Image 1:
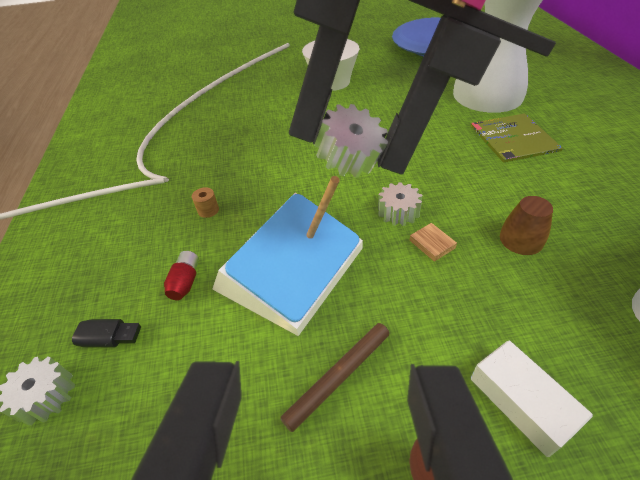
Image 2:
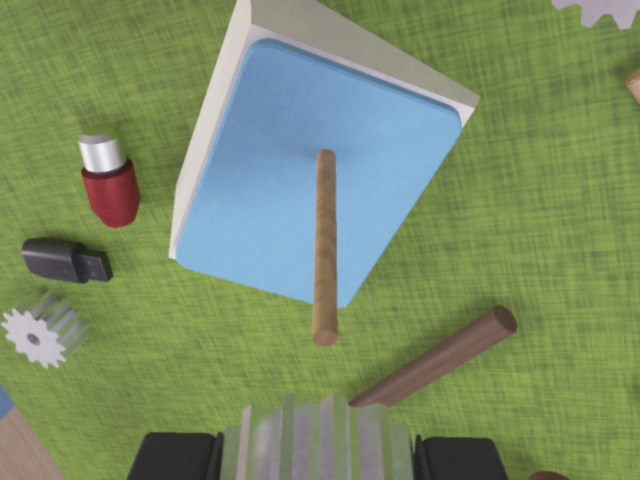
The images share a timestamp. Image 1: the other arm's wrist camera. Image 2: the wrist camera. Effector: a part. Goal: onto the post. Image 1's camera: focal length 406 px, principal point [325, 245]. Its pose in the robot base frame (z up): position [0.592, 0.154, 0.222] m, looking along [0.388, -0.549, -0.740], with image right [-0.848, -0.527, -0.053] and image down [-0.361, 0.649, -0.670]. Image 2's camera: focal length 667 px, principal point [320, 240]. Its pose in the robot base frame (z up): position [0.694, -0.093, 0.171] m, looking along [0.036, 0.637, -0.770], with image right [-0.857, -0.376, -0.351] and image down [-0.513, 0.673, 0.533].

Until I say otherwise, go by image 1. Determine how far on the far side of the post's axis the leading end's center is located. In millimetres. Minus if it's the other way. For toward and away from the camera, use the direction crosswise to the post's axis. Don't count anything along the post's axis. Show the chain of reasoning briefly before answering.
Image 1: leading end at [345, 151], post at [335, 179]
Image 2: leading end at [318, 444], post at [325, 338]
Let g be the gap along the axis, d the offset away from image 1's camera, and s the offset to the right in image 1
s ≈ -1.0 mm
In image 1 it looks 14.9 mm out along the axis: 0.68 g + 0.74 d = 14.9
In image 2 it looks 18.2 mm out along the axis: 0.78 g - 0.62 d + 0.09 s = 18.2
Solving: g = 22.8 mm, d = -0.8 mm
Final answer: -0.8
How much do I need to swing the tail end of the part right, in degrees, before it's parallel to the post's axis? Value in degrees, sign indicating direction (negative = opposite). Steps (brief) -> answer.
Leading end at [345, 151]
10 mm back along its center line: [352, 137]
If it were straight, that would be at [352, 137]
The difference has a component of 0.2 px right
At about 2.07 px/mm, that's 0.2 / 2.07 = 0.1 mm
Its tail end leans asin(0.1 / 10) = 1° that way, so its leading end points left
Final answer: -1
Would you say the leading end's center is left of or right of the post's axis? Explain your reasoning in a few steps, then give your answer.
Leading end at [345, 151], post at [335, 179]
Gap along the axis ≈ 22.8 mm
Pushed straight on, it lands at [333, 179]
Its miss has a component of 1.8 px left
Scale that way ≈ 1.81 px/mm
Offset = 1.8 / 1.81 = 1.0 mm
Final answer: left
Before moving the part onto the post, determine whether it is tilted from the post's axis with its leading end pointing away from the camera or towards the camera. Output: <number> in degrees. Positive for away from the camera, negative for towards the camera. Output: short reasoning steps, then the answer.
If it were straight, the part would be seen about 47° from end-on
It's seen about 46° from end-on
Its tail end leans 47 - 46 = 1° towards the camera, so its leading end points away from the camera
Final answer: 1
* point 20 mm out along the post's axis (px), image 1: [346, 155]
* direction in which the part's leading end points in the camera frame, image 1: [-0.27, 0.48, 0.84]
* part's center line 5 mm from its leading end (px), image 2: [317, 471]
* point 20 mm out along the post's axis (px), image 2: [324, 428]
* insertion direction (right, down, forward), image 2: [0.01, -0.68, 0.73]
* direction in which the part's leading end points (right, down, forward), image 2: [0.00, -0.69, 0.72]
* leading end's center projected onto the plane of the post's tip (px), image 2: [319, 340]
